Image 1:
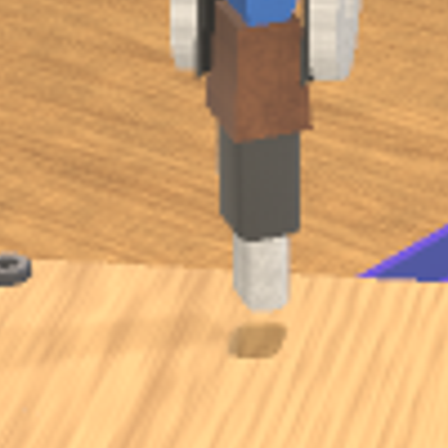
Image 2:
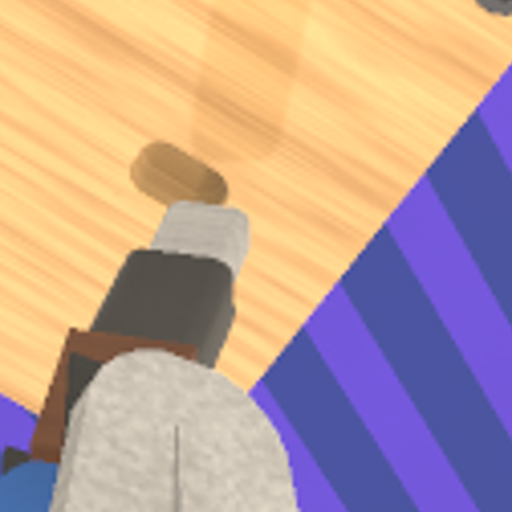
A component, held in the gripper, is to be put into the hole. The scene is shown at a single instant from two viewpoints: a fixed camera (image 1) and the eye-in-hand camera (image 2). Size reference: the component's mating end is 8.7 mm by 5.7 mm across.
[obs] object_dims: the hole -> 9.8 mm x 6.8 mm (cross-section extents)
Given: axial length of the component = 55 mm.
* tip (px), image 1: (260, 295)
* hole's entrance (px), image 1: (256, 339)
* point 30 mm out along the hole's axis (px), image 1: (248, 129)
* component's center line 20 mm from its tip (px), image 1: (258, 160)
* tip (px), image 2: (209, 227)
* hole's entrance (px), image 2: (177, 183)
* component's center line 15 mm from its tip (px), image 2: (169, 312)
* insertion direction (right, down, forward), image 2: [0.21, -0.59, 0.78]
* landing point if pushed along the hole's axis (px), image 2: (217, 205)
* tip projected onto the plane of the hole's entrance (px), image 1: (261, 323)

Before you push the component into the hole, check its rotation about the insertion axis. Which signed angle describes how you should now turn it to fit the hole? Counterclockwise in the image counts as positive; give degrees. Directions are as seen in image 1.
-31°

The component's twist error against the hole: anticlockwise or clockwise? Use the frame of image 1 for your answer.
The twist error is anticlockwise.

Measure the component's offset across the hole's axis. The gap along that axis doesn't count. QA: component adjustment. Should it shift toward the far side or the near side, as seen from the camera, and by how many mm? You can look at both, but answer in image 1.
Near side, 4.6 mm

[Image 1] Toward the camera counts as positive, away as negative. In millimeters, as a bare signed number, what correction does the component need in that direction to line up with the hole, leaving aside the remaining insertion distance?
4.6

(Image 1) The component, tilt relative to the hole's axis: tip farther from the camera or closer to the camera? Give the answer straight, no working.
farther

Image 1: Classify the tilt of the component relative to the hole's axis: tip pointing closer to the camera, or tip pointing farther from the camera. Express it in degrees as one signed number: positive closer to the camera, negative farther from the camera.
-3

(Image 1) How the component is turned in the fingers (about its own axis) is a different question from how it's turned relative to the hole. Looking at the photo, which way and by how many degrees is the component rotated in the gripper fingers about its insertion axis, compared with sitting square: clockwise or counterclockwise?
counterclockwise, 31°

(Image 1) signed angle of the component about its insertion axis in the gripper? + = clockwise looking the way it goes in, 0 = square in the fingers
-31°

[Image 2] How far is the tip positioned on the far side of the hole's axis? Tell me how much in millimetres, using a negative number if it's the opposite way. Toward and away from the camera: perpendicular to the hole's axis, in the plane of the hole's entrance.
0.7
